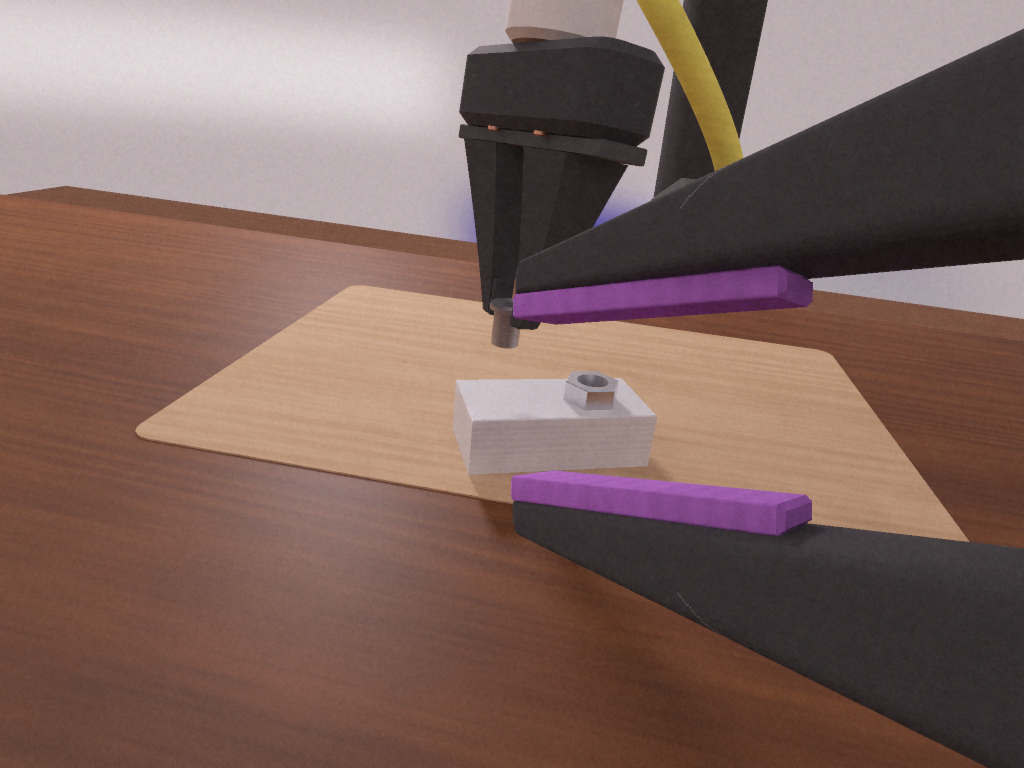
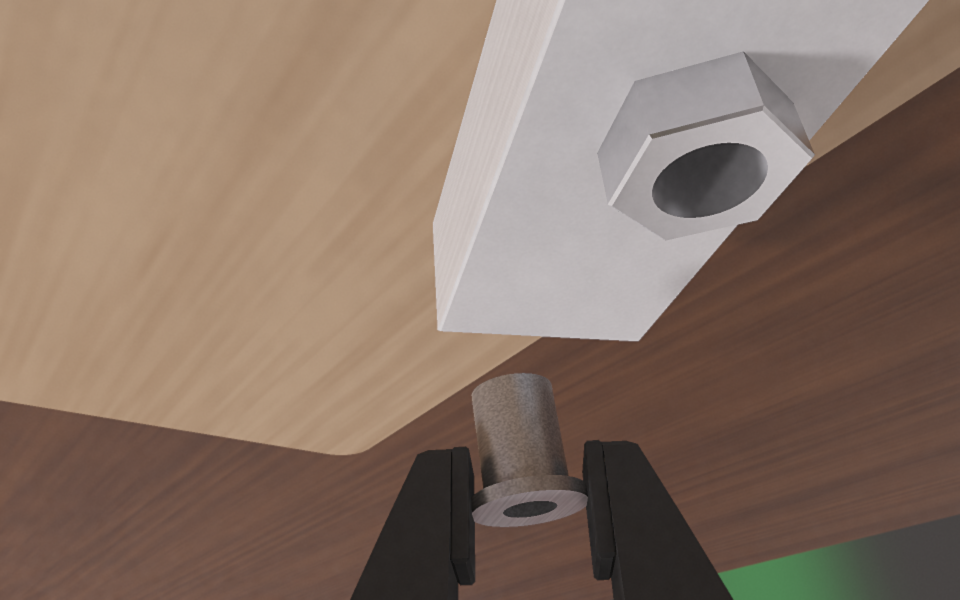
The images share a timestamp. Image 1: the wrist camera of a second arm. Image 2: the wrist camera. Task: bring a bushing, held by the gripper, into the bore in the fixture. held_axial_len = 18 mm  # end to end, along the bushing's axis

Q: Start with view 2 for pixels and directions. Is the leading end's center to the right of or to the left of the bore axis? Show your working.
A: Leading end at (511, 391), bore at (709, 182)
Gap along the axis ≈ 11.4 mm
Pushed straight in, it lands at (505, 325)
Its miss has a component of 222.7 px left
Scale that way ≈ 7.24 px/mm
Offset = 222.7 / 7.24 = 30.8 mm
So: left
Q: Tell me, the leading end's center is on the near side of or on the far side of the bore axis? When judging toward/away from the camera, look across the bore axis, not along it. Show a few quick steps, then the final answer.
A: View 2: leading end at (511, 391), bore at (709, 182)
View 1: leading end at (504, 342), bore at (592, 380)
Let g be the gap along the axis, d the offset away from view 2's camera, and s the offset to the right in view 2
s ≈ -30.7 mm
In view 2 it looks 20.6 mm out along the axis: 0.8 g + 0.59 d + 0.12 s = 20.6
In view 1 it looks 10.6 mm out along the axis: 0.92 g - 0.29 d - 0.25 s = 10.6
Solving: g = 11.3 mm, d = 25.8 mm
So: far side
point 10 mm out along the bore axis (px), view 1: (596, 359)
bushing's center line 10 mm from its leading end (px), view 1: (507, 321)
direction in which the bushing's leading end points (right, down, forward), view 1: [-0.12, 0.89, 0.44]
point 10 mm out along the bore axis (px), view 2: (729, 249)
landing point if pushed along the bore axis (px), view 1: (502, 366)
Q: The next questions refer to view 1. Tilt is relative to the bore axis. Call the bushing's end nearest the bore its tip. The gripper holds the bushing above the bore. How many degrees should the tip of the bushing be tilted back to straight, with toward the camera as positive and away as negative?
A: +2°
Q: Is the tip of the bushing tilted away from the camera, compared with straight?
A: Yes
